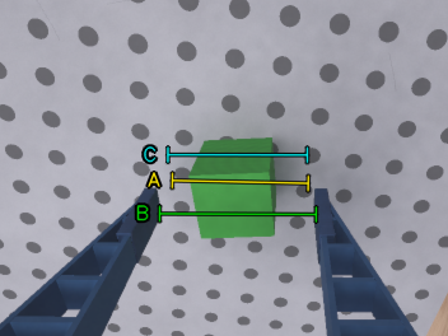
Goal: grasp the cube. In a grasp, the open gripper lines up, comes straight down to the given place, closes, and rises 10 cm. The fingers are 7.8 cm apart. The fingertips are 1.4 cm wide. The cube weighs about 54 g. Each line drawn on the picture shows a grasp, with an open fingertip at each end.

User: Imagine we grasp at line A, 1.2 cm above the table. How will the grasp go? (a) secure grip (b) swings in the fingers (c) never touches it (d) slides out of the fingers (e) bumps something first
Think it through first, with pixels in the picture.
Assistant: Open fingertips: (172, 180) and (308, 183)
Way in: clear.
The fingers overlap it by 2.7 cm from their tips.
Width at the pads: 4.0 cm
Once gripped, the pads press on it head-on.
Weight: about 54 g
Center of mass: (237, 186), 0.2 cm horizontally from the middle of where it's gripped
The pads can hold that.
Answer: a
